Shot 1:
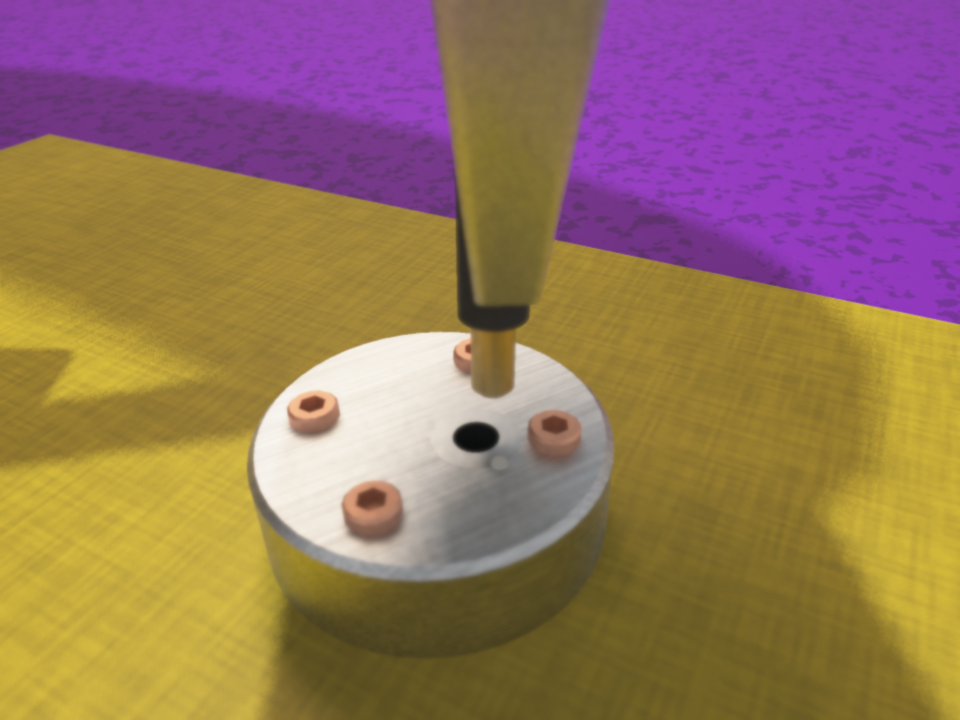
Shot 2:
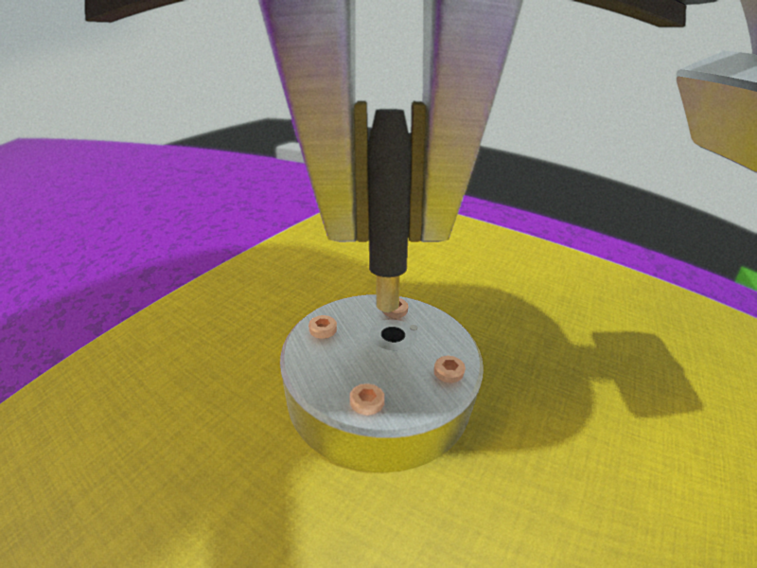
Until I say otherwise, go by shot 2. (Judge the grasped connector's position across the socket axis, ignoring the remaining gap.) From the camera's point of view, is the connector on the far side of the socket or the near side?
The far side

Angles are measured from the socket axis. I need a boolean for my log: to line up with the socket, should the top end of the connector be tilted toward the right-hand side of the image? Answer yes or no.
yes

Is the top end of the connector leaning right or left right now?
Left

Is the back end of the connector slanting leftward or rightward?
It slants leftward.

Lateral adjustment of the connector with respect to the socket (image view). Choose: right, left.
Right

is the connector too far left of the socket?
yes

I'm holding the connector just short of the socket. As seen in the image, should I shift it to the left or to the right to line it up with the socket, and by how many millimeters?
To the right, 1.9 mm
